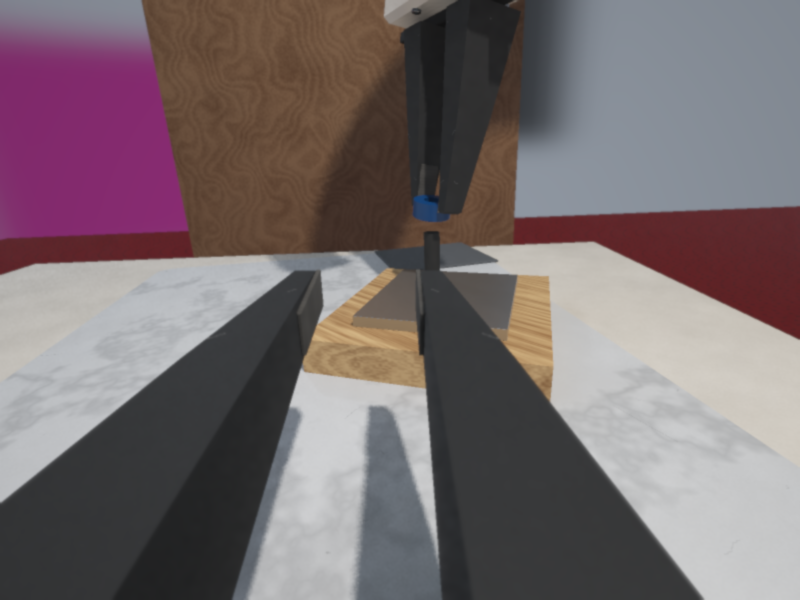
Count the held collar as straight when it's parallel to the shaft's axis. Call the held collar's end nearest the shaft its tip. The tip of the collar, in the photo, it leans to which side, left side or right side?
left

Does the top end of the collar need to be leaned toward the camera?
No

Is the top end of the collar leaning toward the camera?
Yes
